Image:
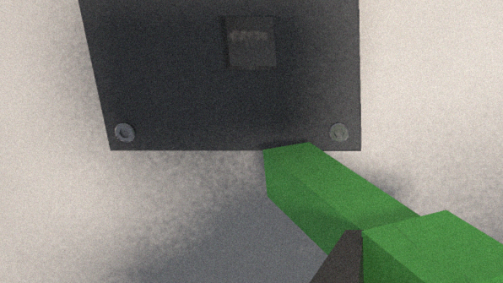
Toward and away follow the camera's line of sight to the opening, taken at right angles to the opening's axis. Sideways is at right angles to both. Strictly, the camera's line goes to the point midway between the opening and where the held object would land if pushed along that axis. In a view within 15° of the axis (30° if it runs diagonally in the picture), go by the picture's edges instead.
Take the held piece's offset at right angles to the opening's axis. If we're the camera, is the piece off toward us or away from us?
away from us
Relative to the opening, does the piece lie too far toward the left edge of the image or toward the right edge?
It lies too far toward the right edge.
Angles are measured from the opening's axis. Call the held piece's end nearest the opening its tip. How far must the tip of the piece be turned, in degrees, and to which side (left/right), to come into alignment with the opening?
23 degrees, right
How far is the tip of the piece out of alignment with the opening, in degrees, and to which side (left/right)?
23 degrees, left
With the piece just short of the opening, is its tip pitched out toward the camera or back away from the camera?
Back away from the camera
